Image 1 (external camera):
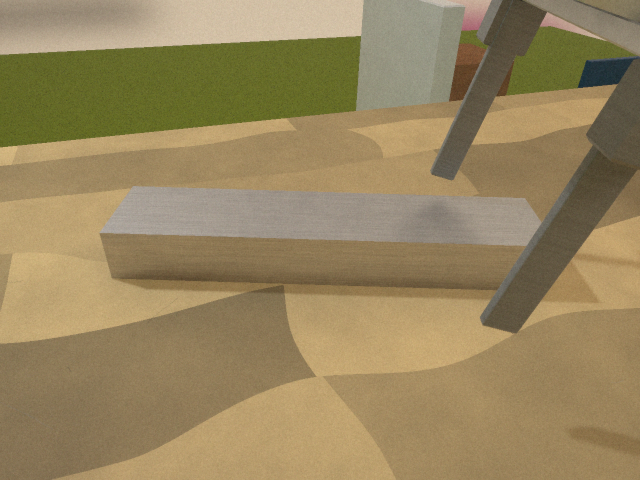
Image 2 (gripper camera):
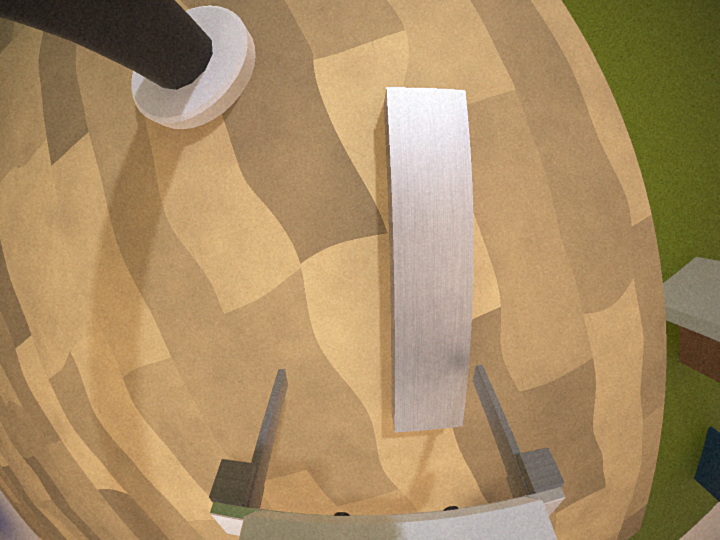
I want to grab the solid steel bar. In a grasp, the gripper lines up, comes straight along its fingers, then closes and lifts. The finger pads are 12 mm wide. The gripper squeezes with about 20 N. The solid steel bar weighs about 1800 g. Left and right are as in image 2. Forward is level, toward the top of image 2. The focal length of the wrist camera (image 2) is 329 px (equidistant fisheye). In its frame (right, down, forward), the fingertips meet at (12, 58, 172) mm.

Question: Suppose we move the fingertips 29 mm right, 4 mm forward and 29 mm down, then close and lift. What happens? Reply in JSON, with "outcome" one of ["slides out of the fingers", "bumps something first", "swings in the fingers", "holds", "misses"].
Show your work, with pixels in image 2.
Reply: Open fingertips: (342, 350) and (500, 344)
Their height above the table: 6 mm
Way in: clear.
The fingers overlap it by 22 mm from their tips.
Width at the pads: 44 mm
Once gripped, the pads press on it head-on.
Weight: about 1800 g
Center of mass: (429, 268)
That's more twist than the pads can resist.
Answer: {"outcome": "swings in the fingers"}
